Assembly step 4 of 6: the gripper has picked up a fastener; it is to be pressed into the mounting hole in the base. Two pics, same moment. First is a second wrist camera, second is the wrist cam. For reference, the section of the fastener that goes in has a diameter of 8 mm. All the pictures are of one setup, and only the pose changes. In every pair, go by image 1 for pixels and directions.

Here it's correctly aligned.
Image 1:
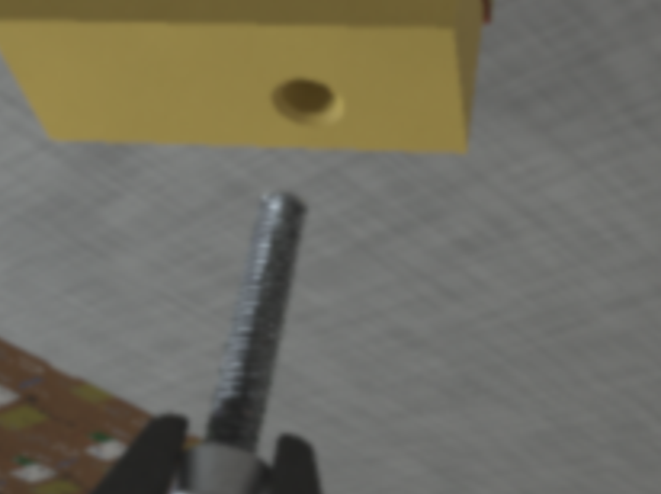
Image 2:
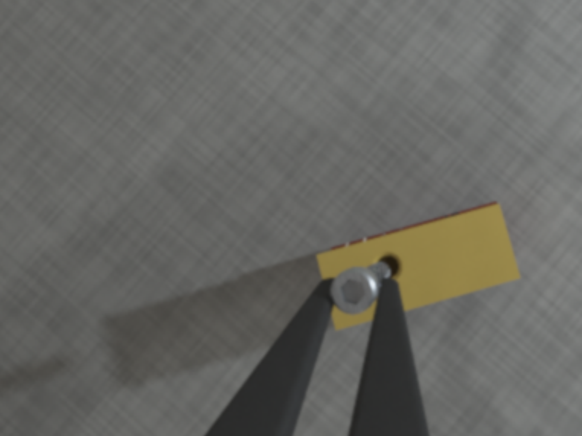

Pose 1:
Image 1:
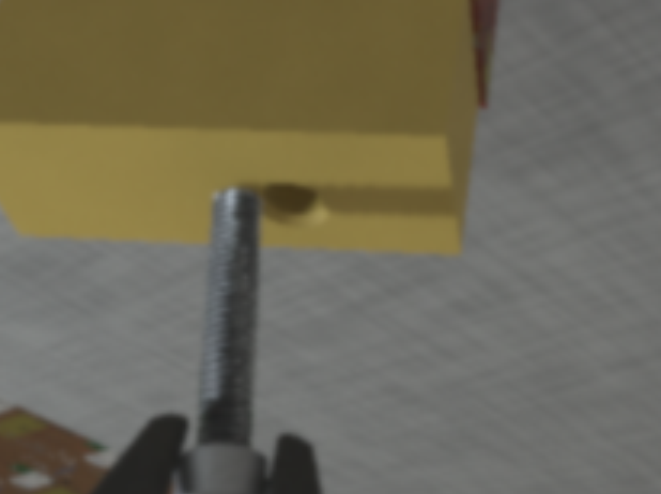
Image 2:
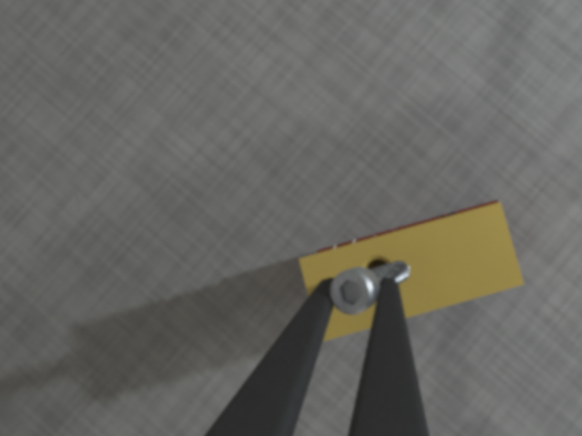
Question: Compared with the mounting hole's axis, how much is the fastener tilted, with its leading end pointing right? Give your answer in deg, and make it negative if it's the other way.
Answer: -9.1
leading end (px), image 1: (237, 200)
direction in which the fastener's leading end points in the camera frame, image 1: [-0.05, -0.82, 0.56]

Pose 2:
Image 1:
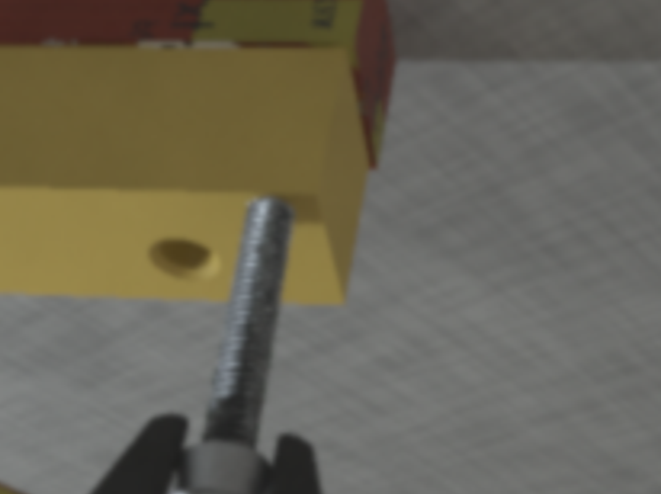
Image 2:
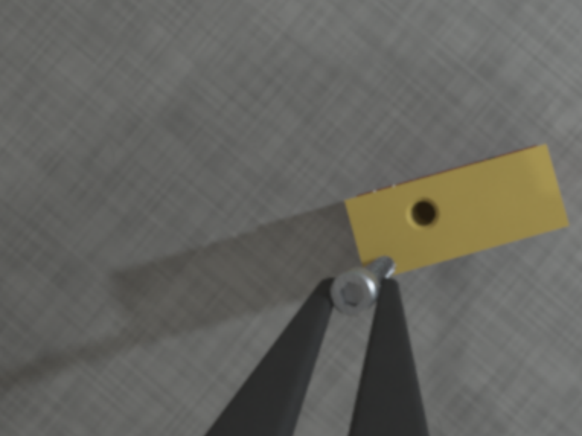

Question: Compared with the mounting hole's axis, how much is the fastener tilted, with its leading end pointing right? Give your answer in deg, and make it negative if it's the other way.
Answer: -2.4
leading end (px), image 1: (271, 210)
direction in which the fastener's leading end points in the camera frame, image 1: [0.05, -0.79, 0.62]
